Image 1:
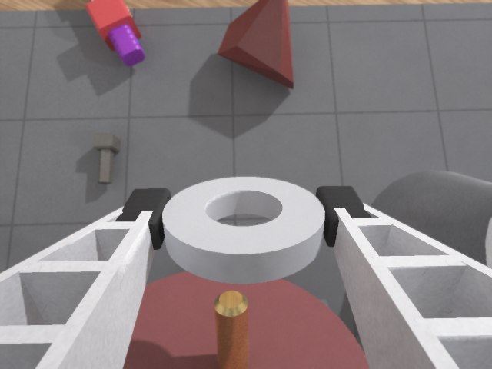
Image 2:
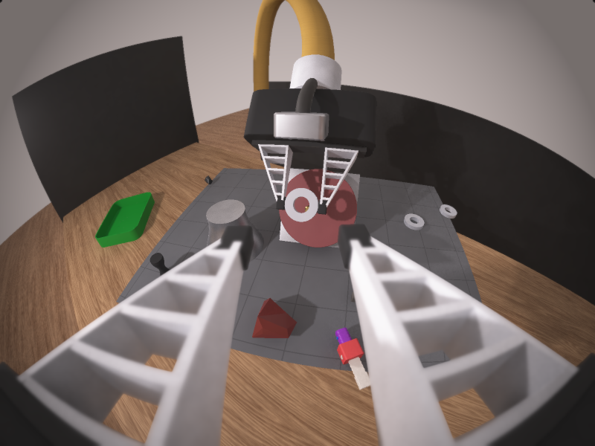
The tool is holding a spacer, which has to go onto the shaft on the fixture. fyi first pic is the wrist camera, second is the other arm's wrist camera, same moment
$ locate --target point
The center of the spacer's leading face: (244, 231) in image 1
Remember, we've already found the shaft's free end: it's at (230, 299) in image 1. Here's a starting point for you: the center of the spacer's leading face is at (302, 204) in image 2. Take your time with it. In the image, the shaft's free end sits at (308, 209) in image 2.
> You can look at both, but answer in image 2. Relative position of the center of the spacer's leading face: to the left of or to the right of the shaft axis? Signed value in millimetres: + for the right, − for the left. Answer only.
-3.5

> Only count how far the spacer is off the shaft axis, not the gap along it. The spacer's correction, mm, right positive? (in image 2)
3.5 mm

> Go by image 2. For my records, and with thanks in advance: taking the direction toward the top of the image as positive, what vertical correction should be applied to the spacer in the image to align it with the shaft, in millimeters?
-6.4 mm

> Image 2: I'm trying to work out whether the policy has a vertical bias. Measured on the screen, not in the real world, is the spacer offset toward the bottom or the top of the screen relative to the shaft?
Top

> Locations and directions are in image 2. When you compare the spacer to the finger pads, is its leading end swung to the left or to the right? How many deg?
Can't tell exactly from this view: probably between 28° left and 10° right. I'd look again from closer, or from another side.
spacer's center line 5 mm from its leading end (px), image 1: (243, 213)
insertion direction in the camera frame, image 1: [0.01, 0.92, 0.40]
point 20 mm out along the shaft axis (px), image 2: (306, 210)
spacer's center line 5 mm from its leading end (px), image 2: (301, 204)
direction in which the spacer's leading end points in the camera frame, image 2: [0.18, -0.09, 0.98]
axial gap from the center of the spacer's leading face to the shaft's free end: 26.6 mm
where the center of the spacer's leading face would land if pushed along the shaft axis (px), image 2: (305, 204)
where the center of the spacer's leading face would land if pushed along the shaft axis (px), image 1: (245, 314)
